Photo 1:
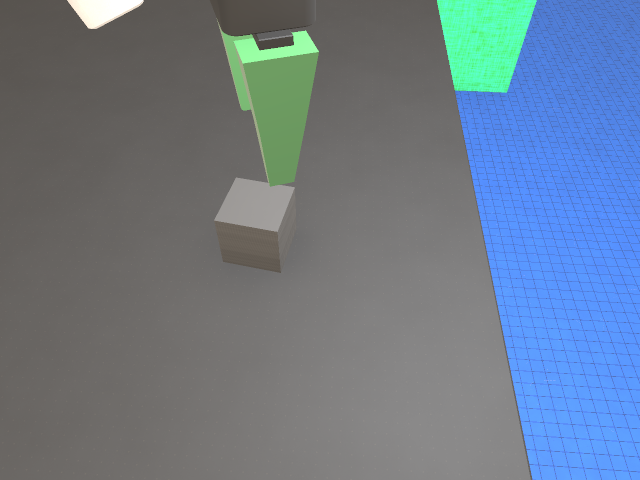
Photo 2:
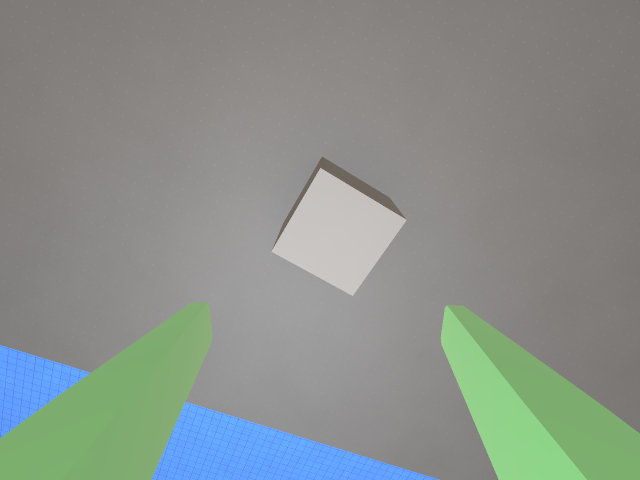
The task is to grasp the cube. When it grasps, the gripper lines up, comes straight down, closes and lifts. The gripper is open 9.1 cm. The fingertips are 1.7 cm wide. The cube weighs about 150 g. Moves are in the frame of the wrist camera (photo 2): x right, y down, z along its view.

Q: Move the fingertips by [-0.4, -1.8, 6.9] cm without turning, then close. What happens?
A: It slips out as the fingers close.

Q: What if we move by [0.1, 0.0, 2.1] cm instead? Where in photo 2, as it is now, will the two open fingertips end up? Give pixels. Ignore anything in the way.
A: [228, 309] and [429, 311]

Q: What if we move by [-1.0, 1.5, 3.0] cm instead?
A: [209, 337] and [399, 339]

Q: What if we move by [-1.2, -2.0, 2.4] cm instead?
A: [200, 265] and [397, 266]

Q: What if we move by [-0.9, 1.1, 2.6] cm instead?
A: [209, 331] and [404, 333]

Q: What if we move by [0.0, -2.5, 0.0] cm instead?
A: [210, 256] and [442, 258]

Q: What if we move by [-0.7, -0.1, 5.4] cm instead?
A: [229, 294] and [395, 296]
